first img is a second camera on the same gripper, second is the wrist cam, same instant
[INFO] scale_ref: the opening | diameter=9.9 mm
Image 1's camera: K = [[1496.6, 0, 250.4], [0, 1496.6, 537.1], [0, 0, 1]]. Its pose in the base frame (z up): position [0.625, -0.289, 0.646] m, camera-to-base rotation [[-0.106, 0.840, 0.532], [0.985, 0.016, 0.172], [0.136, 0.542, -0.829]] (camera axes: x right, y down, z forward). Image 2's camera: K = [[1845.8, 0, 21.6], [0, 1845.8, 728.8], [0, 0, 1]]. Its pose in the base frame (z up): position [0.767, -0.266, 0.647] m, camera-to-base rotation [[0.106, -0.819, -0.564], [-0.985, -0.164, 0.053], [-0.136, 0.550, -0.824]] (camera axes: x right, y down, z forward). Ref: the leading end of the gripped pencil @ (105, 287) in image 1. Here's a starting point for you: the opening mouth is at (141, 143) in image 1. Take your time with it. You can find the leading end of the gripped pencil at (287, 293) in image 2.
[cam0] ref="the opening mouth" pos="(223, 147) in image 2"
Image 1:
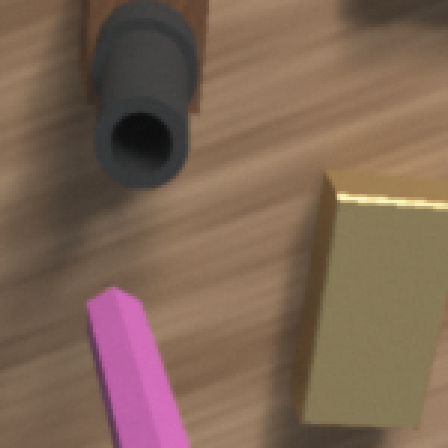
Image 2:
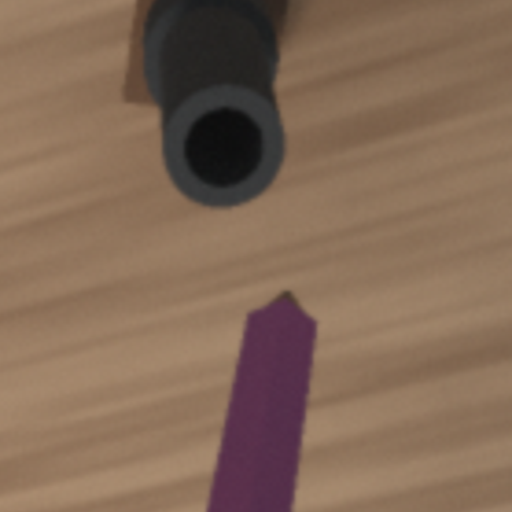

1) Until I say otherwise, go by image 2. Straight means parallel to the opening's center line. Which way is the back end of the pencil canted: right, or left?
It's canted left.
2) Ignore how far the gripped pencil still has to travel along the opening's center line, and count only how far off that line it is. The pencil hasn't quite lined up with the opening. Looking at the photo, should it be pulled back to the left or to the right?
It should be pulled back to the left.
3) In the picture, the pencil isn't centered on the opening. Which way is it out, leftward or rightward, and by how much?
Rightward, 4.1 mm
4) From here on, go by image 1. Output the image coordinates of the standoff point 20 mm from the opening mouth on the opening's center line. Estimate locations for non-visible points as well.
(139, 187)
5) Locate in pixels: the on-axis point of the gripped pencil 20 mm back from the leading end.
(122, 348)
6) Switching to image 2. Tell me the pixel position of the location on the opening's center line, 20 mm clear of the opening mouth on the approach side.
(231, 200)
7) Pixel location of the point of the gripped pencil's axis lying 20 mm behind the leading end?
(272, 382)
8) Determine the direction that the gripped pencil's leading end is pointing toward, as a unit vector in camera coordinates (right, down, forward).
[0.18, -0.59, 0.79]
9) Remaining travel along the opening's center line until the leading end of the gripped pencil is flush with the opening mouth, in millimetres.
53.0 mm
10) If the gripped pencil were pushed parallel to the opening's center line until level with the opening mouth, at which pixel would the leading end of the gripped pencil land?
(255, 135)
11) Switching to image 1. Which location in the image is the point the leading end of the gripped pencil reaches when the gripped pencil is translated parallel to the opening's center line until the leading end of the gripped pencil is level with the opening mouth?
(117, 153)
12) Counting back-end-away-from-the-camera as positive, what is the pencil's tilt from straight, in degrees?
-3.4 degrees
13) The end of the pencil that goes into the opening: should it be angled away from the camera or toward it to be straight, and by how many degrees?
Toward the camera, 3.4°
